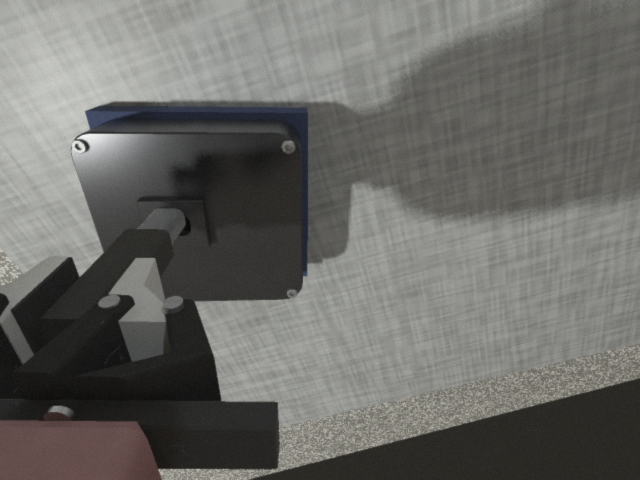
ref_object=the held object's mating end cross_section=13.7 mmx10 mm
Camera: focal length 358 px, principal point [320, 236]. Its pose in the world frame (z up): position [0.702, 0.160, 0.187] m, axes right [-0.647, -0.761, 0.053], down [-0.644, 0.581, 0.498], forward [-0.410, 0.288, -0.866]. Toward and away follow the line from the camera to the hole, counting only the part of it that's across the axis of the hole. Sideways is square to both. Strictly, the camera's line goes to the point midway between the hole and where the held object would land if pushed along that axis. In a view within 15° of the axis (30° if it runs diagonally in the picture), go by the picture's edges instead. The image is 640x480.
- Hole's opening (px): [174, 225]
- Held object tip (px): [169, 218]
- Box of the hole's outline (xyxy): [157, 215, 191, 236]
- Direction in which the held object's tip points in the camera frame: [-0.01, -0.50, 0.87]
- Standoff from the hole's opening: 0 mm
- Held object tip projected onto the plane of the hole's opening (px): [170, 217]
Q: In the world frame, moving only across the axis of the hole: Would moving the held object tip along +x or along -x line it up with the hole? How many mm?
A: 4 mm -x
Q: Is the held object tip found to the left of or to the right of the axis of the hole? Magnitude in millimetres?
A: 3 mm left
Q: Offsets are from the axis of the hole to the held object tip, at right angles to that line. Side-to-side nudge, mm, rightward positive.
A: 3 mm
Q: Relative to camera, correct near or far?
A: Far
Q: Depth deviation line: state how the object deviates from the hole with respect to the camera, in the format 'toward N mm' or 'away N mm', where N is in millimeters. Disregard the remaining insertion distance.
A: toward 2 mm
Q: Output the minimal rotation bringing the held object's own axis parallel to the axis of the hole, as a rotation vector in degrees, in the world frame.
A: [2, -2, 0]
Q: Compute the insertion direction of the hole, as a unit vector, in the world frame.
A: [0.00, 0.00, -1.00]
